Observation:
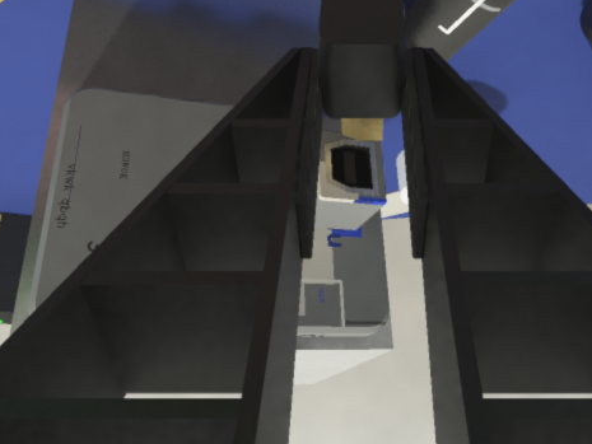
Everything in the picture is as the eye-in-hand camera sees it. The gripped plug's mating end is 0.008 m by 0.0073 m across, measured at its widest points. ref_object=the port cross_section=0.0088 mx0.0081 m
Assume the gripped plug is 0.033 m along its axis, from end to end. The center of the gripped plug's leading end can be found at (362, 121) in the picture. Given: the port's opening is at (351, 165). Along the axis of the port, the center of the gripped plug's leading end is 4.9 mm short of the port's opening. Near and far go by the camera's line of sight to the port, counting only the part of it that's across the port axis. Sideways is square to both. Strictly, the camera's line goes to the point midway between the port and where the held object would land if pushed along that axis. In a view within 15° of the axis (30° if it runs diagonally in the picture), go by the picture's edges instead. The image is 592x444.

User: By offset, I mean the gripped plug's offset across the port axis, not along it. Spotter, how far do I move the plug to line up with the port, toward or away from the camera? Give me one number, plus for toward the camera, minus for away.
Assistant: +6 mm
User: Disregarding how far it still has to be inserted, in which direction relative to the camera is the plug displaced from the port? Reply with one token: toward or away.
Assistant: away
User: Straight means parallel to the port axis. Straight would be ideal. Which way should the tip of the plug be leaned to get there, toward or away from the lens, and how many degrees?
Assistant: Toward the lens, 15.0°
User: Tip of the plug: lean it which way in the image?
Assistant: Left
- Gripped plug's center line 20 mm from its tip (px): (362, 62)
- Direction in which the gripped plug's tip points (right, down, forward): [0.00, 0.49, 0.87]
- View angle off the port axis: 33.2 degrees
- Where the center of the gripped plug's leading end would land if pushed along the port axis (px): (352, 133)
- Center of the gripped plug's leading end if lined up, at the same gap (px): (361, 154)
